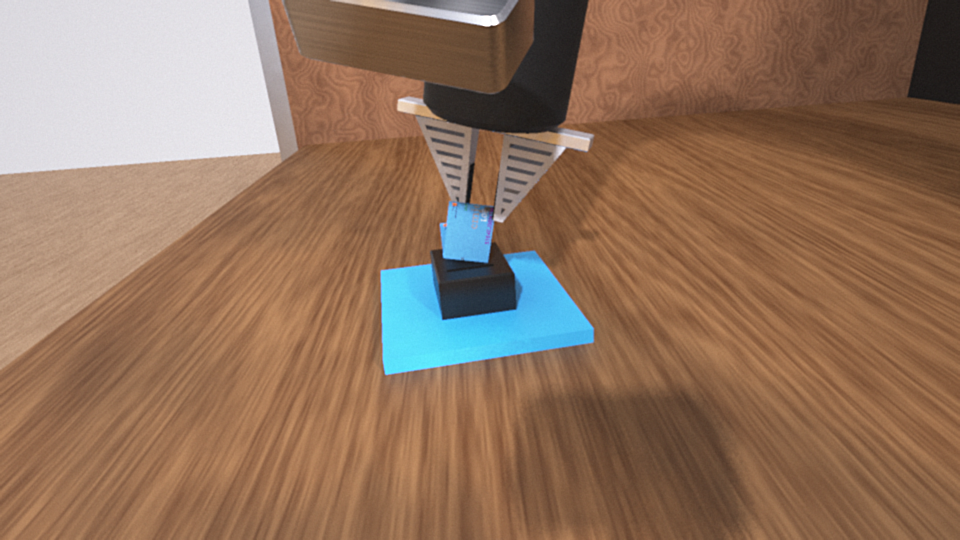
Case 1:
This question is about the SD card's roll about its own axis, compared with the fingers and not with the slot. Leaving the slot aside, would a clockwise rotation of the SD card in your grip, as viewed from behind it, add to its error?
No

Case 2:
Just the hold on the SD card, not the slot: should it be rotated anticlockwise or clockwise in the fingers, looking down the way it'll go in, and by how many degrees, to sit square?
Clockwise, 21.3°

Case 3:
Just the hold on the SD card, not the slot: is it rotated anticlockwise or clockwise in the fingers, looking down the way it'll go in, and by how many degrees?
Anticlockwise, 21.3°

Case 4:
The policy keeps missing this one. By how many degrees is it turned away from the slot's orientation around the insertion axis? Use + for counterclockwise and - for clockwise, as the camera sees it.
-8.9°

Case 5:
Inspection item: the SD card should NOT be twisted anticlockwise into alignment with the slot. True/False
False

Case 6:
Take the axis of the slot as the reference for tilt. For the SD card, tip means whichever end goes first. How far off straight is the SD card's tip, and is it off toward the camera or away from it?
5.2°, away from the camera

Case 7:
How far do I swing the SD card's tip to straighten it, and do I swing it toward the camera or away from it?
5.2°, toward the camera

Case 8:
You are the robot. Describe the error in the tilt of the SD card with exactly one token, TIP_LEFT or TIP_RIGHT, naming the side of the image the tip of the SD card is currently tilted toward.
TIP_LEFT

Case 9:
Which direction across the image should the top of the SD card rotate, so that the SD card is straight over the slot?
Left

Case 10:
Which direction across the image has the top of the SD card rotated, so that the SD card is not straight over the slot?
Right

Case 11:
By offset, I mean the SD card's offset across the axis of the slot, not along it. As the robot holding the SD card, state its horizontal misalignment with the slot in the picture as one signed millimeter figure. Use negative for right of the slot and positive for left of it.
+2.2 mm

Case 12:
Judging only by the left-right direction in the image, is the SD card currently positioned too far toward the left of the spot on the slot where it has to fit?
Yes

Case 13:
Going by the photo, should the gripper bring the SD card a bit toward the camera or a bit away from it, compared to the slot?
A bit toward the camera, 6.1 mm.
